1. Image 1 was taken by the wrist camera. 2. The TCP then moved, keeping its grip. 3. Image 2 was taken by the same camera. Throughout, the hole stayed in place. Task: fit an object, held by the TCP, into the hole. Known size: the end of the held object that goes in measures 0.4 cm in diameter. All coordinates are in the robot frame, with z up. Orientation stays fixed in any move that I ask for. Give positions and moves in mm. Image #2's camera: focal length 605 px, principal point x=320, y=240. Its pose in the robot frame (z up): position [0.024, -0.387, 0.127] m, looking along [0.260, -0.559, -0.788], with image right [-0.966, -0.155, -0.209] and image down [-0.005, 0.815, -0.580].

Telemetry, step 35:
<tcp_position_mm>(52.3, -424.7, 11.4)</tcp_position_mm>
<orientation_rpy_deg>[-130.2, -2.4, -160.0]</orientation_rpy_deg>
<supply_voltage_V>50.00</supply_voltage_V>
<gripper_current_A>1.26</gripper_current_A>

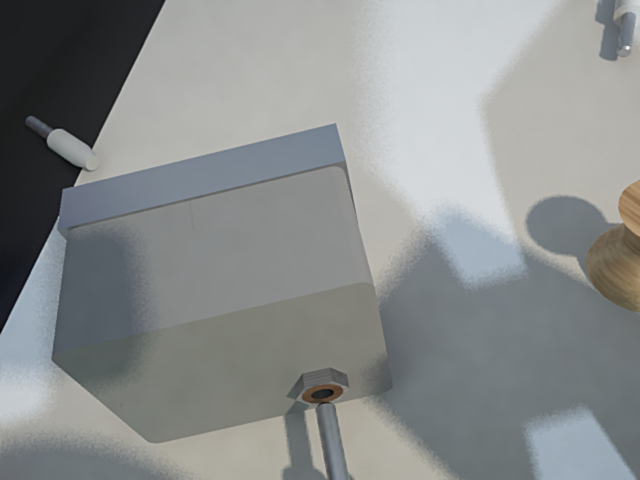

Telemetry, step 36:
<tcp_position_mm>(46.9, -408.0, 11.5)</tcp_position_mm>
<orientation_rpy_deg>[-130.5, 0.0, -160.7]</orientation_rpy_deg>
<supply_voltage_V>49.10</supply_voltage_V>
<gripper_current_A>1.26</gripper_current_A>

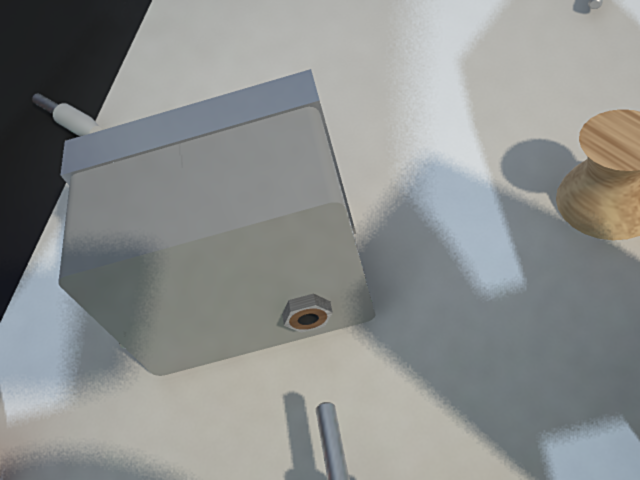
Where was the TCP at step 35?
(52.3, -424.7, 11.4)

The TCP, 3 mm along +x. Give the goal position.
(49.9, -408.0, 11.5)

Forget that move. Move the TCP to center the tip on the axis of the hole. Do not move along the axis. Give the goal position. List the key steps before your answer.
Now at (46.9, -408.0, 11.5)
Move by (0.0, 0.0, 0.1)
x: 46.9 + 0.0 = 46.9
y: -408.0 + 0.0 = -408.0
z: 11.5 + 0.1 = 11.6
=> (46.9, -408.0, 11.6)
